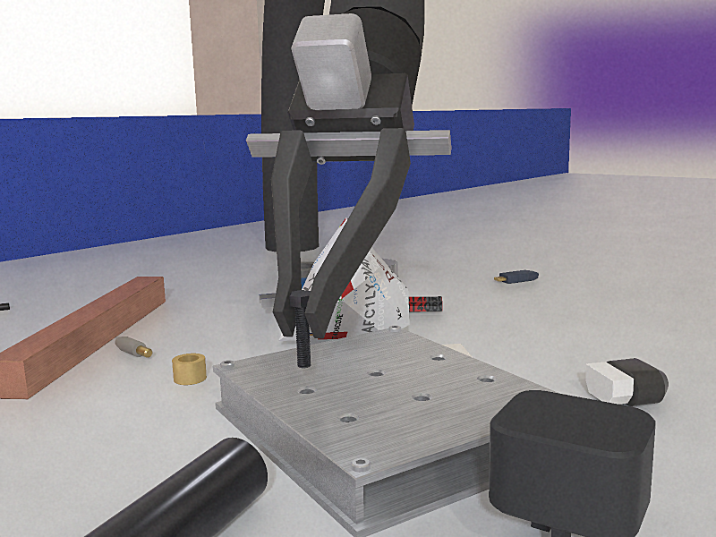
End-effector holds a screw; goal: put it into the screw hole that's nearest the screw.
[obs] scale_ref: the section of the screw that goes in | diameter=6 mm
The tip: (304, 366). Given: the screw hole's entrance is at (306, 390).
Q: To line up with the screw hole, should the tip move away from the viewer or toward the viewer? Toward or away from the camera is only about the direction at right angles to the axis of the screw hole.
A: away
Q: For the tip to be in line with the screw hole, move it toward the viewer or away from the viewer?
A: away
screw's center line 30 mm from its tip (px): (301, 298)
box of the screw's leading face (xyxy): [297, 363, 310, 368]
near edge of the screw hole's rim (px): (307, 392)
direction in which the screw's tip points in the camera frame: [0.02, 0.98, 0.21]
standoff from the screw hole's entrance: 12 mm
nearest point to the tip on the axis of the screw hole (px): (305, 364)
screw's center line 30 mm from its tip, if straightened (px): (301, 298)
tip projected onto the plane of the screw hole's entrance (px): (305, 391)
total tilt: 0 deg
